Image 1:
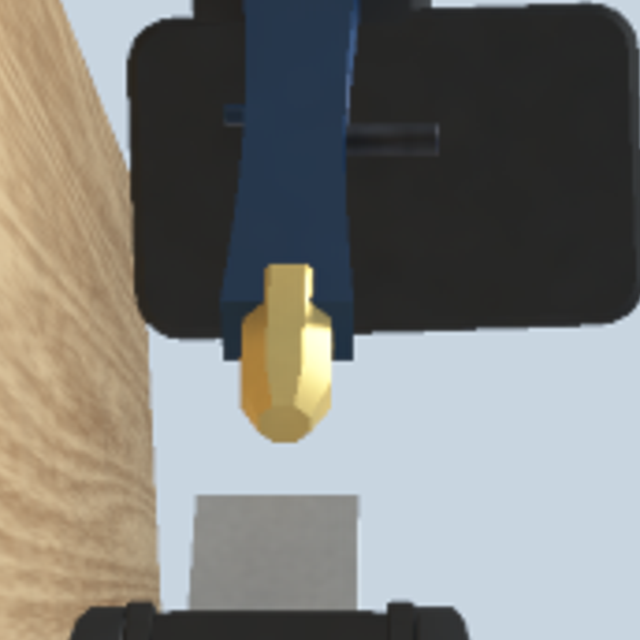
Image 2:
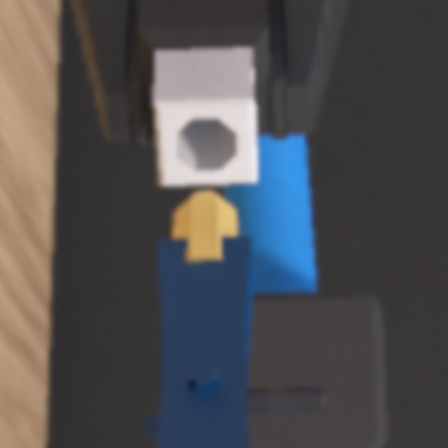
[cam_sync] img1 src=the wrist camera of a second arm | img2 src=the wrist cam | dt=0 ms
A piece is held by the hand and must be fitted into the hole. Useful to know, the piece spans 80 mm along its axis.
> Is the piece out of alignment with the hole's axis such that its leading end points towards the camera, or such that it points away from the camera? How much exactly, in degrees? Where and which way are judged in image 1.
0 deg
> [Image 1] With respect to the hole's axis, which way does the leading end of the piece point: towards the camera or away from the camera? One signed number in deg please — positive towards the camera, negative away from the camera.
0
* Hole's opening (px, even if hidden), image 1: (279, 545)
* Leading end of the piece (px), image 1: (284, 424)
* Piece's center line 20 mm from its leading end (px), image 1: (293, 197)
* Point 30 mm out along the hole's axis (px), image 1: (293, 189)
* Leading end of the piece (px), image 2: (205, 206)
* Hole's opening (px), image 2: (206, 145)
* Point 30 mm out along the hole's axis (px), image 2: (205, 361)
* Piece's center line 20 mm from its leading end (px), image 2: (205, 355)
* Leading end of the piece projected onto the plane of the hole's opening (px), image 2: (206, 145)
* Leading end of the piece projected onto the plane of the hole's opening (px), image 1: (279, 545)
